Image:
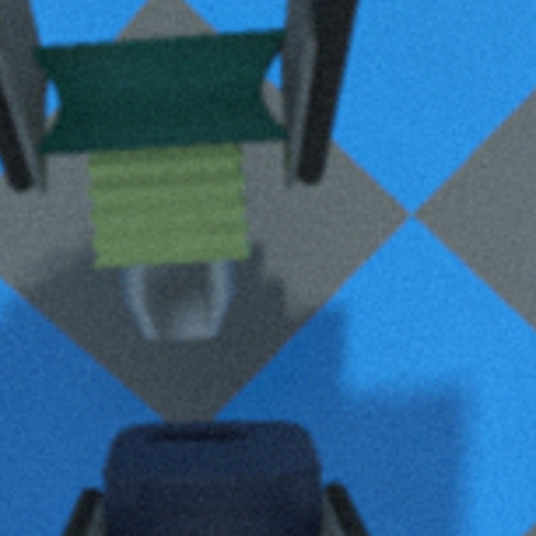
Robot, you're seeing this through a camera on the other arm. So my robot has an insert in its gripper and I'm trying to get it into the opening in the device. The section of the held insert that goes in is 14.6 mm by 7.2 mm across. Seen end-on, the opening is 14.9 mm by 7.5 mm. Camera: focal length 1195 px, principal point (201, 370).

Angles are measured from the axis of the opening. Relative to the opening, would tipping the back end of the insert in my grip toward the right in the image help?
Yes
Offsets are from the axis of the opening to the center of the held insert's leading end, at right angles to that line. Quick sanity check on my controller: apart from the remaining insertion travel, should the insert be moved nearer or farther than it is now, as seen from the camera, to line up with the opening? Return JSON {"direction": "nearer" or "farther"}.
{"direction": "farther"}
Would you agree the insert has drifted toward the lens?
Yes
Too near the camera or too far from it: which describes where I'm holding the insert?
Too near the camera.
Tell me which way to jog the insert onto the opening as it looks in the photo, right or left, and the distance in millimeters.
Right, 1.7 millimeters
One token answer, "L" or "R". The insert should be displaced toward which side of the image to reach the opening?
R
